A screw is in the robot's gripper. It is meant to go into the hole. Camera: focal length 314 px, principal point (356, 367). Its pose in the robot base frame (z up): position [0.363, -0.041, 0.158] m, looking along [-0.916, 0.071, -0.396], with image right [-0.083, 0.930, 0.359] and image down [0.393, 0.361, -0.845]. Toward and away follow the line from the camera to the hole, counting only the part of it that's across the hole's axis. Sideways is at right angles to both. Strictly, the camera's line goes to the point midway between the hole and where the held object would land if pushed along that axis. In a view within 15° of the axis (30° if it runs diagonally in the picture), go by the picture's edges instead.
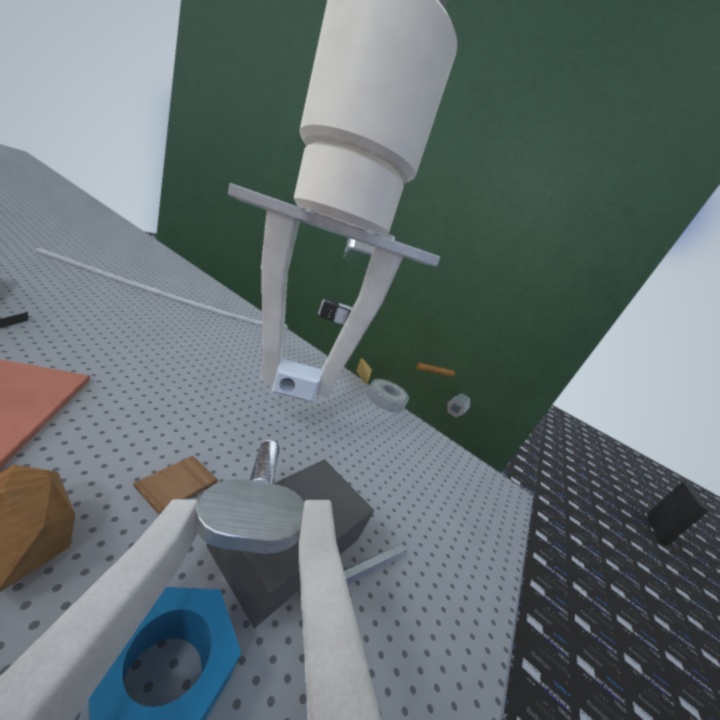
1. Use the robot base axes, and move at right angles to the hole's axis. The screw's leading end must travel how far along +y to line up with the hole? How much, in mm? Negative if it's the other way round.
-2.9
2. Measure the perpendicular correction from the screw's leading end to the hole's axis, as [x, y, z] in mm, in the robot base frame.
[-0.8, -2.9, 9.3]
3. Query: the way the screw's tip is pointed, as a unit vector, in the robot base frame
[-0.98, -0.16, -0.14]
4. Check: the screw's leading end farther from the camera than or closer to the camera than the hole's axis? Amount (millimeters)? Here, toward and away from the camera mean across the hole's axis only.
farther, 9.2 mm
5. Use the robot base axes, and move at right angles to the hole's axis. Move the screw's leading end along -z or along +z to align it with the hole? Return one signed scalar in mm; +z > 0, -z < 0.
+9.3
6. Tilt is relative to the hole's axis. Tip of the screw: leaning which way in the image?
Left
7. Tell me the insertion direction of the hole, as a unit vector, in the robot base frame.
[-0.99, -0.11, -0.12]
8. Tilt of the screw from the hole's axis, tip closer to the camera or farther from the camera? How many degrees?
farther, 2°
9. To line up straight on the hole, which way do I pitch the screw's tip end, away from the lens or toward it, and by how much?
Toward the lens, 2°
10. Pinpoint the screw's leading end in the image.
(269, 447)
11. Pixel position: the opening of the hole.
(287, 385)
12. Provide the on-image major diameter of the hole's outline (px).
16 px
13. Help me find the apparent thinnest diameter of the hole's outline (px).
14 px
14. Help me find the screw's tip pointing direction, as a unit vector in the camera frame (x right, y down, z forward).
[-0.12, -0.32, 0.94]
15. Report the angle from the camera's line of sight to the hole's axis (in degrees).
24°
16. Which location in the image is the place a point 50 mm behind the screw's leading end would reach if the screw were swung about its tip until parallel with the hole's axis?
(240, 529)
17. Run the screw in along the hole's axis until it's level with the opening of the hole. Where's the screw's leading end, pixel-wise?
(287, 398)
